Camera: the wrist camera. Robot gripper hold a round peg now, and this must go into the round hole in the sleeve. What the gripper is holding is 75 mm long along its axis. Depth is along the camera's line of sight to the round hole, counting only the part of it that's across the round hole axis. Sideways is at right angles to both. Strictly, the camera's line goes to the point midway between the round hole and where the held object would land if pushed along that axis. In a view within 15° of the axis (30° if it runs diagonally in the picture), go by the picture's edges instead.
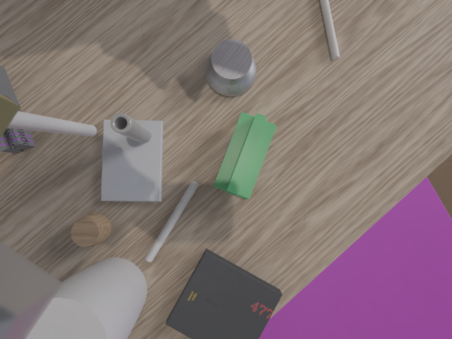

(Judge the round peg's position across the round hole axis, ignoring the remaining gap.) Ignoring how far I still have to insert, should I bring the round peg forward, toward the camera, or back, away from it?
I should bring it forward.

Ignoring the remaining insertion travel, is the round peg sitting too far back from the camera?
Yes.

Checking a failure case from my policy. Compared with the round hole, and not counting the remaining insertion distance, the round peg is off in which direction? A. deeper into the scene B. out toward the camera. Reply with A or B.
A

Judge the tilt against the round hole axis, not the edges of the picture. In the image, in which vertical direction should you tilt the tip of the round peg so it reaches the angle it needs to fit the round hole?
Down

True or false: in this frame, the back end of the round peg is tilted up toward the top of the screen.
False

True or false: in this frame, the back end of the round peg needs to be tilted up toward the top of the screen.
True

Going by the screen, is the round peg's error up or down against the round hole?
The error is down on the screen.

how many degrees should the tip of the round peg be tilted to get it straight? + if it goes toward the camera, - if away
+3°
